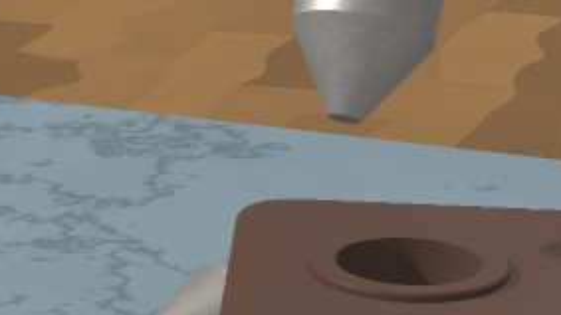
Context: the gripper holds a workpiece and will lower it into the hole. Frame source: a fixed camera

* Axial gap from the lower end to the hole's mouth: 21.5 mm
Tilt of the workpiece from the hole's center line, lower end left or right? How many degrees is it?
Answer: 8.6 deg left
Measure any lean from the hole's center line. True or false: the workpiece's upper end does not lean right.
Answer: false
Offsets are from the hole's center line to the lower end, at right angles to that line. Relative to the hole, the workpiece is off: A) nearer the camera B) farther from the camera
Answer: B
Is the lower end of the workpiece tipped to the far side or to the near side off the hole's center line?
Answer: Near side
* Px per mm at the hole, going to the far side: 2.0
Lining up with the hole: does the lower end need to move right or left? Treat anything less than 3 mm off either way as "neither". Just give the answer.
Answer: Right
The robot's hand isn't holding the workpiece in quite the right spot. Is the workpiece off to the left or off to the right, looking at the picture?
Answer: It's off to the left.
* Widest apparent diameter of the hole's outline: 148 px
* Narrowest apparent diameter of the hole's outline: 47 px
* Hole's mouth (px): (408, 261)
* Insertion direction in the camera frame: [-0.01, 0.90, 0.43]
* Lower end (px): (344, 118)
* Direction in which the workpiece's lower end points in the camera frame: [-0.21, 0.97, -0.07]
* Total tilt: 31.1 deg
